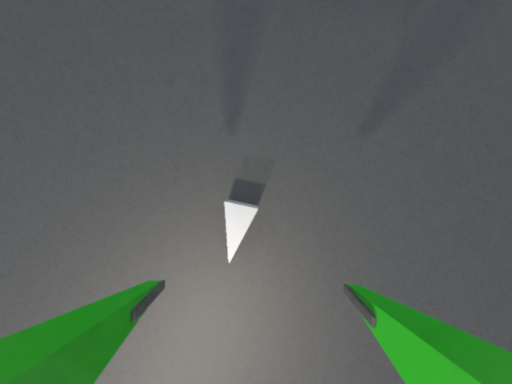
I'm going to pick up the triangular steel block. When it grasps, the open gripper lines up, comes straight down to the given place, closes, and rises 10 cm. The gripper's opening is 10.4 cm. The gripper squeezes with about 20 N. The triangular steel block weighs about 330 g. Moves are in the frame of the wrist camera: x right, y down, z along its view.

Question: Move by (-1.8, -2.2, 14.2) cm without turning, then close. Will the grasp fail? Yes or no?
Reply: No

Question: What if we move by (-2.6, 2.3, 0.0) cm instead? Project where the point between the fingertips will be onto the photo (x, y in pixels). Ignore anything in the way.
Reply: (208, 325)

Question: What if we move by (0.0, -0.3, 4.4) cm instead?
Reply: (254, 260)

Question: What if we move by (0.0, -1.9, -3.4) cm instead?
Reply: (253, 271)

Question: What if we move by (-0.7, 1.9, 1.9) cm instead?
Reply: (242, 303)

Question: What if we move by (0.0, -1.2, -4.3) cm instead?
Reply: (253, 294)

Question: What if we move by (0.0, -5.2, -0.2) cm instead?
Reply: (254, 197)

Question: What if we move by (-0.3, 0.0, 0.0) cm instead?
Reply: (249, 285)

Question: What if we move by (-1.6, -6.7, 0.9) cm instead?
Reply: (227, 173)
